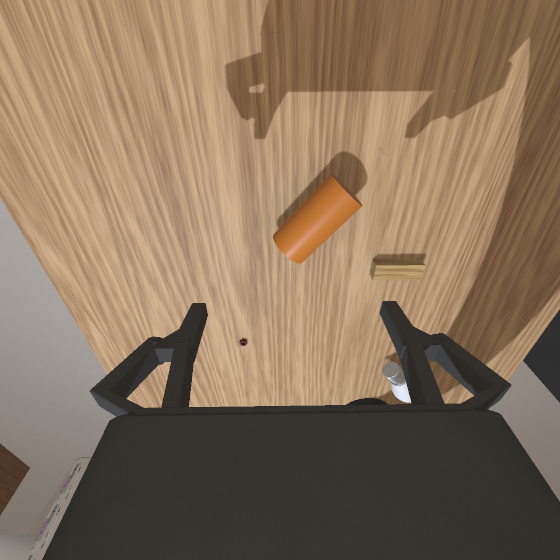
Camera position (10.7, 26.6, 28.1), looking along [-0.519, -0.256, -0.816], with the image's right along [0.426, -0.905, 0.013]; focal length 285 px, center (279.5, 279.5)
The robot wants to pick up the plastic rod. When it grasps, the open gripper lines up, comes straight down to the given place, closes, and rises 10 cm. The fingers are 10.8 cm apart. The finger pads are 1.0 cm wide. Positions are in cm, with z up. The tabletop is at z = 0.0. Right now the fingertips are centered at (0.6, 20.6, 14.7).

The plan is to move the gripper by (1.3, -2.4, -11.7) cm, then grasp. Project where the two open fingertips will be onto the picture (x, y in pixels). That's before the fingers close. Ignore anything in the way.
(259, 226) and (373, 225)

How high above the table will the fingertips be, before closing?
3.1 cm

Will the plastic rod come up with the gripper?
No.

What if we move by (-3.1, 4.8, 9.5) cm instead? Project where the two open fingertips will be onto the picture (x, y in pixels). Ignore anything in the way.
(1, 501) and (300, 496)

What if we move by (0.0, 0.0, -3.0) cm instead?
(215, 281) and (368, 279)

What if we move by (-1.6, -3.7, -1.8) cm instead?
(254, 323) and (401, 321)

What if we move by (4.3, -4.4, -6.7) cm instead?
(295, 232) and (434, 230)

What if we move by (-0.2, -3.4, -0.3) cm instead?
(257, 324) and (420, 322)

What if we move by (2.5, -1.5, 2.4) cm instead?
(240, 316) and (447, 313)

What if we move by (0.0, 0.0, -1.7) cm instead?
(212, 292) and (373, 290)

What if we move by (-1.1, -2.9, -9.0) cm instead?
(253, 263) and (369, 261)
